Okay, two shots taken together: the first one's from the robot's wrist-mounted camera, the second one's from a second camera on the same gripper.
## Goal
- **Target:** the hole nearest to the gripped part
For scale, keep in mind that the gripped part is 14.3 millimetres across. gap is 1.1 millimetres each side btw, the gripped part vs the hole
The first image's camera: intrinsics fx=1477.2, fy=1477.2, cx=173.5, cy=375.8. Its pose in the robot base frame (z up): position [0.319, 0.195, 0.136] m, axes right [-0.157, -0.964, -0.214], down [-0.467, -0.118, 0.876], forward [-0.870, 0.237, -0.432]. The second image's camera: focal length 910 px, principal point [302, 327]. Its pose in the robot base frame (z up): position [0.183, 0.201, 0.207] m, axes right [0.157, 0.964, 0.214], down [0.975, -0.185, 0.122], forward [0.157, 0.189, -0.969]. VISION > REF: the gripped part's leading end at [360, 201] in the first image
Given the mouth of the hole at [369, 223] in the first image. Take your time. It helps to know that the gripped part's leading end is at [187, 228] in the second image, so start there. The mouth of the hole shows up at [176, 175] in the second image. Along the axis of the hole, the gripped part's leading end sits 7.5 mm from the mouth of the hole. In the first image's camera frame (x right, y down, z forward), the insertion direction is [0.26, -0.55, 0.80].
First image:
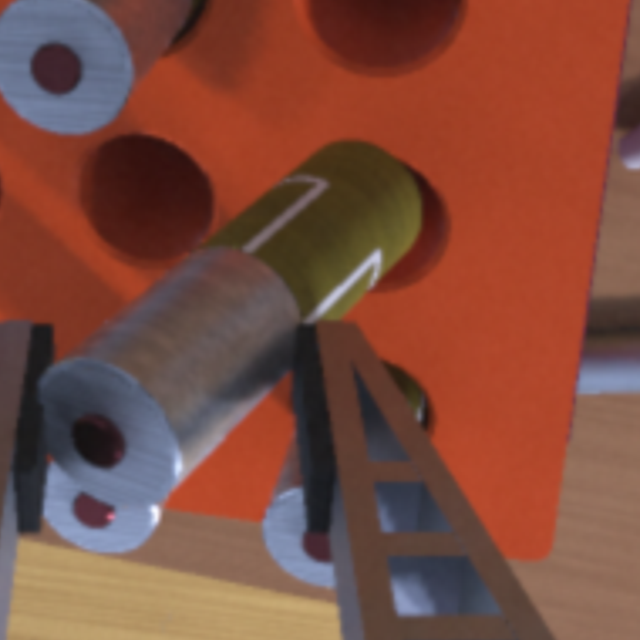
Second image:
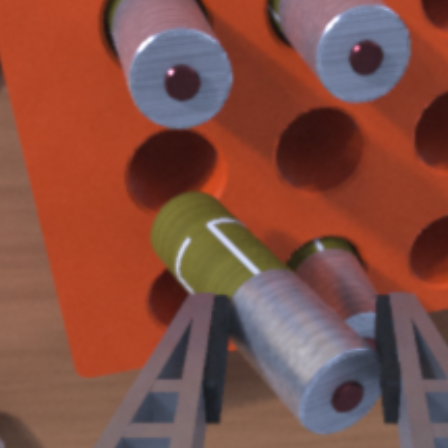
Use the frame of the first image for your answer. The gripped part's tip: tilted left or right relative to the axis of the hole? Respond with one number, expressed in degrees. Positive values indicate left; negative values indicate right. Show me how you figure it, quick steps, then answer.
Tip at [360, 201]
50 mm back along its center line: [102, 437]
If it were straight, that would be at [258, 486]
The difference has a component of 165.4 px left
At about 12.4 px/mm, that's 165.4 / 12.4 = 13.3 mm
Its back end leans asin(13.3 / 50) = 15° that way, so its tip points right
Answer: -15

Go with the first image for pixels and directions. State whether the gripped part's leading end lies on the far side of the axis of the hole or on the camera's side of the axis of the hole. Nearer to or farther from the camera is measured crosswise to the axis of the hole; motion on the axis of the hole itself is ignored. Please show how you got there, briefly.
The first image: tip at [360, 201], hole at [369, 223]
The second image: tip at [187, 228], hole at [176, 175]
Let g be the gap along the axis, d the offset away from the first image's camera, and s the offset to the right in the first image
s ≈ -1.7 mm
In the first image it looks -1.9 mm out along the axis: 0.48 g + 0.87 d + 0.01 s = -1.9
In the second image it looks 9.1 mm out along the axis: 0.46 g - 0.8 d - 0.38 s = 9.1
Solving: g = 7.5 mm, d = -6.3 mm
Answer: camera's side
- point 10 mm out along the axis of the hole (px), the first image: [354, 266]
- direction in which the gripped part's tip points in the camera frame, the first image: [0.51, -0.47, 0.72]
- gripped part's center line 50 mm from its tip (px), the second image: [344, 394]
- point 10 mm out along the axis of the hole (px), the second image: [186, 202]
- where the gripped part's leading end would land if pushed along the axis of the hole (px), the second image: [181, 207]
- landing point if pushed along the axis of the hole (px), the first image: [371, 171]

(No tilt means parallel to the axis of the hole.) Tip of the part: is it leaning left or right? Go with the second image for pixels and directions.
Left.

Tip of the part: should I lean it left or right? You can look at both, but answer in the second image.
Right.
